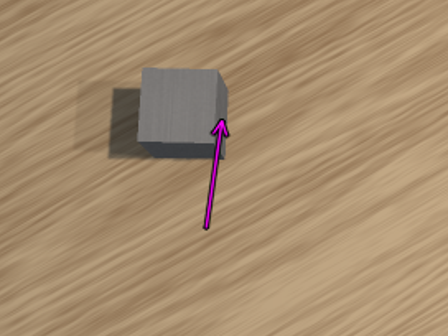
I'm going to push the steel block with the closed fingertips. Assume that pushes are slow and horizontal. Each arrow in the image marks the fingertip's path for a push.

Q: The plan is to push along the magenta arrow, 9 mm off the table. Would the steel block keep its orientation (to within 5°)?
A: No
